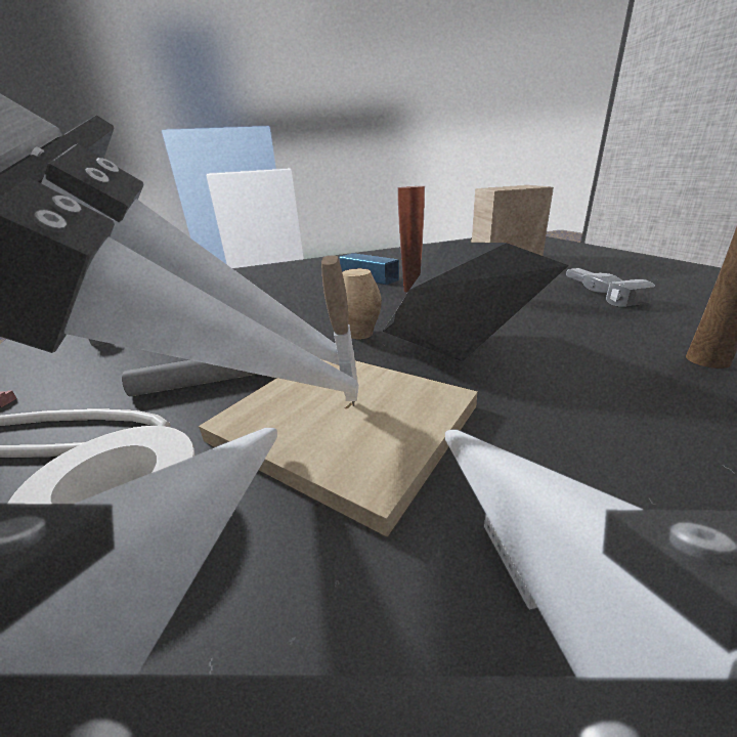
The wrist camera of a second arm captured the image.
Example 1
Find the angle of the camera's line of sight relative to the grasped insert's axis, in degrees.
39
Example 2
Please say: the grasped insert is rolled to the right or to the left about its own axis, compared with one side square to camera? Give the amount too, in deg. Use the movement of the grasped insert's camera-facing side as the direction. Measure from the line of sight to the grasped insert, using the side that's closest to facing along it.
Hard to tell from this view: probably between 49° left and 7° left. A closer look or another angle would help.
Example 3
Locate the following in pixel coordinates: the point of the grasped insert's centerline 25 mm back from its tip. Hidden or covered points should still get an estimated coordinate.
[346, 360]
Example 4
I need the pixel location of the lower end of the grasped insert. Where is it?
[354, 402]
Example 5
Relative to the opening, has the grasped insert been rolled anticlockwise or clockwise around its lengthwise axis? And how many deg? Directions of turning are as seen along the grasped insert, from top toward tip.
Unclear from this view: probably between 9° clockwise and 34° anticlockwise. A closer look or another angle would help.
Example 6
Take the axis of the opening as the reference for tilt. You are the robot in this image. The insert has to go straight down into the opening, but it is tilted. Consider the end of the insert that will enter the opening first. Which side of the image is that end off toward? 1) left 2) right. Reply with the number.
2
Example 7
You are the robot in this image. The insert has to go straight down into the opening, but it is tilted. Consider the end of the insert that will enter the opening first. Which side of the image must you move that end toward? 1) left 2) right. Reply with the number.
1
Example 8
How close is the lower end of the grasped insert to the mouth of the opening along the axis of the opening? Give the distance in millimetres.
0.7 mm
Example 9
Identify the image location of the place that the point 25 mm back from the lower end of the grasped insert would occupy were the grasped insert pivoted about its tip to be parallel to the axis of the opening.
[349, 349]
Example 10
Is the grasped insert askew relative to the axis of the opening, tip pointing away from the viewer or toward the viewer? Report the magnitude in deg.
17° away
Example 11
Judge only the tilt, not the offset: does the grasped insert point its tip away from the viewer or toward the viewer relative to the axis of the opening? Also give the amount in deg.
17° away
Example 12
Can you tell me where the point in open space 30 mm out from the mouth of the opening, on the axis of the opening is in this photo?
[342, 340]
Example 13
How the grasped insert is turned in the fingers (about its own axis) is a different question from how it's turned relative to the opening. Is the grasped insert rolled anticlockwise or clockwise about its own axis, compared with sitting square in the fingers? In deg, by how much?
Hard to tell from this view: somewhere between 32° clockwise and 10° anticlockwise. A closer look or another angle would help.
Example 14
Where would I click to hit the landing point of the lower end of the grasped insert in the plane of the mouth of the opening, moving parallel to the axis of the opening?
[354, 404]
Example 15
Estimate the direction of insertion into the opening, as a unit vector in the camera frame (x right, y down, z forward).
[0.06, 0.88, 0.47]
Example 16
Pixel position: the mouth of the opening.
[349, 405]
